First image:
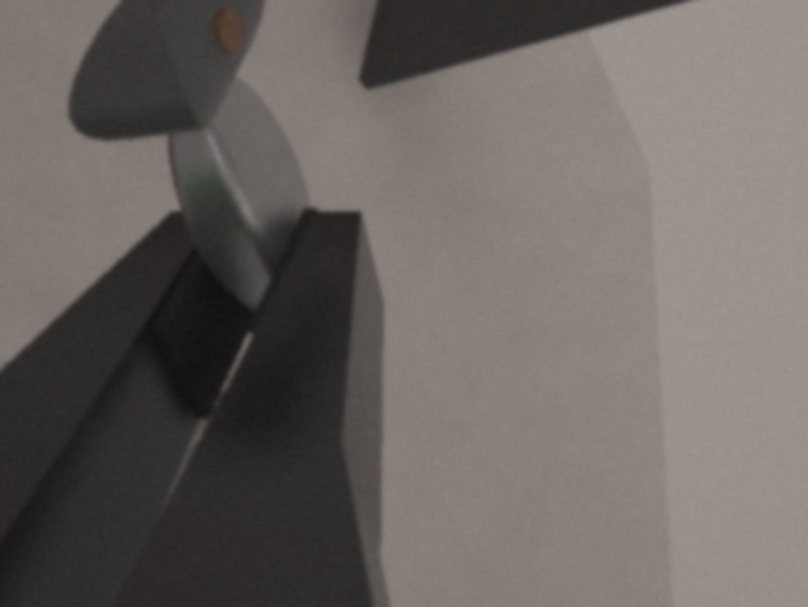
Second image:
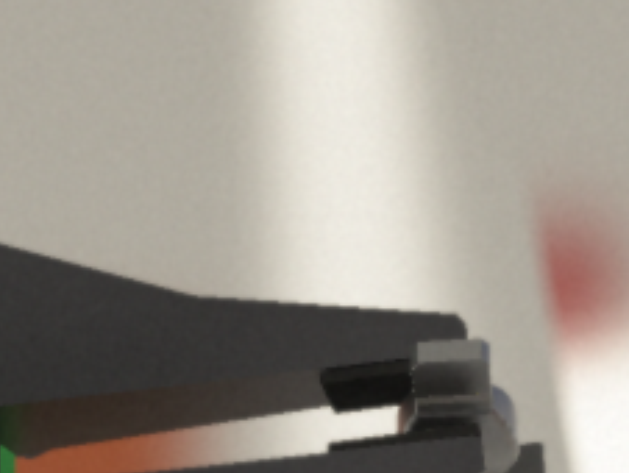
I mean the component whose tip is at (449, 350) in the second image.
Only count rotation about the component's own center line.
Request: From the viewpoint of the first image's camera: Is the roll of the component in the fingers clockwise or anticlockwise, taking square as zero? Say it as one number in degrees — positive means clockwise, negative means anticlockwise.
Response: -4.7
